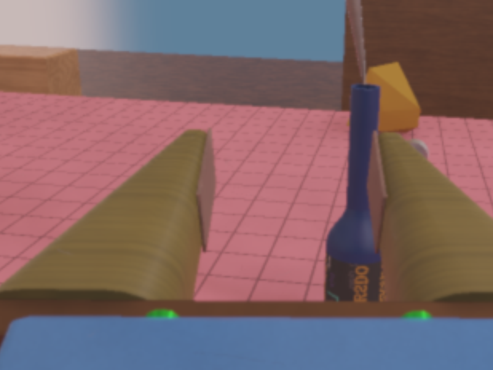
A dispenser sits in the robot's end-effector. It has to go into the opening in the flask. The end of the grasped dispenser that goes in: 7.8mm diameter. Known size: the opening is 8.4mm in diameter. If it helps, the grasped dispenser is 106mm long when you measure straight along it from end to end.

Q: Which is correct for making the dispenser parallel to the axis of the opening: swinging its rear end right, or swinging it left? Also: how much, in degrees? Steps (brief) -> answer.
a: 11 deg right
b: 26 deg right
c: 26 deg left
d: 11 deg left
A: Tip at (364, 84)
30 mm back along its center line: (354, 6)
If it were straight, that would be at (368, 6)
The difference has a component of 14.7 px left
At about 2.63 px/mm, that's 14.7 / 2.63 = 5.6 mm
Its rear end leans asin(5.6 / 30) = 11° that way, so its tip points right
Final answer: a
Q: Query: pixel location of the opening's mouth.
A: (365, 86)
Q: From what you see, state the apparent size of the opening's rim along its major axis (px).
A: 21 px
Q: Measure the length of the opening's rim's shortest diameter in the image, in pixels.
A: 4 px
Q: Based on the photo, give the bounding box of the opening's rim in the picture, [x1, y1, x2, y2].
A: [355, 84, 376, 88]
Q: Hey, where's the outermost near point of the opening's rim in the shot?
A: (365, 88)
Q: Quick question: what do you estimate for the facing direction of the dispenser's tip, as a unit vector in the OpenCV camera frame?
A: [0.15, 0.96, 0.25]
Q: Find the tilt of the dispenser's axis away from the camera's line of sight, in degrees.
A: 83 deg
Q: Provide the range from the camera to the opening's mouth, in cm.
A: 25.4 cm
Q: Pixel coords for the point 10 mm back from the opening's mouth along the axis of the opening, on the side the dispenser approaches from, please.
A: (367, 61)
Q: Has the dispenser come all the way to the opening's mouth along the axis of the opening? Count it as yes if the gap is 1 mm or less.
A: Yes
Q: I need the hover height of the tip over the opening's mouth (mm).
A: 0.3 mm
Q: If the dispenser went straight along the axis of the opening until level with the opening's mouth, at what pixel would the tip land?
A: (364, 85)
